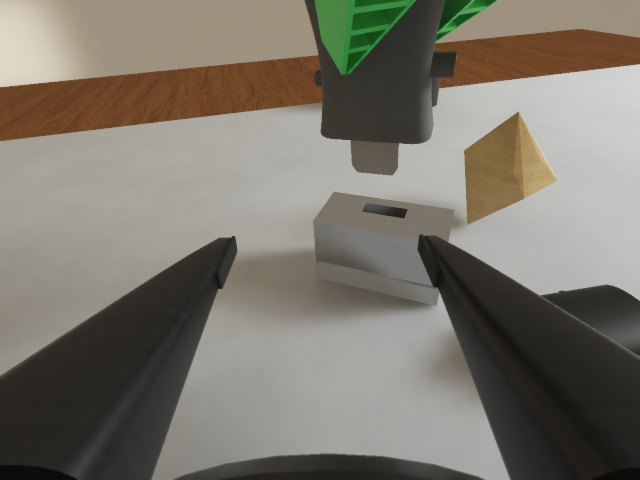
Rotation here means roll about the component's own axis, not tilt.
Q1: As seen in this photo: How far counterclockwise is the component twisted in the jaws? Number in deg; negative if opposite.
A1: +32
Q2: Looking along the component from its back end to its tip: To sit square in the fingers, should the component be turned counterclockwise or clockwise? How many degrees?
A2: 32° clockwise
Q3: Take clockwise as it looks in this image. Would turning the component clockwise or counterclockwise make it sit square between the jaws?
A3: Clockwise
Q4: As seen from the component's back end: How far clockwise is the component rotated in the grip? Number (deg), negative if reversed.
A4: -32
